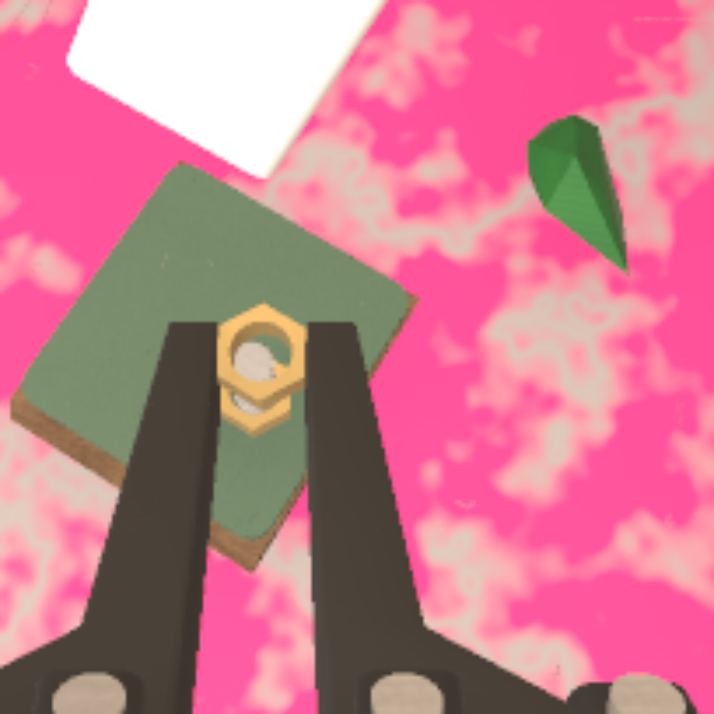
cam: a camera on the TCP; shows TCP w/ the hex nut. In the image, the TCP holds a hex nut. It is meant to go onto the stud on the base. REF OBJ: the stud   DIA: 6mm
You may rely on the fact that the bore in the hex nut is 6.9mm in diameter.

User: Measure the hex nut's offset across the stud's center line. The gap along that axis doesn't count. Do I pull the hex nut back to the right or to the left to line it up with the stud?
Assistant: left

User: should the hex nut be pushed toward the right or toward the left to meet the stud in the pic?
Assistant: toward the left

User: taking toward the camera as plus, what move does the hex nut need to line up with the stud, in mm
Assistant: -3.1 mm
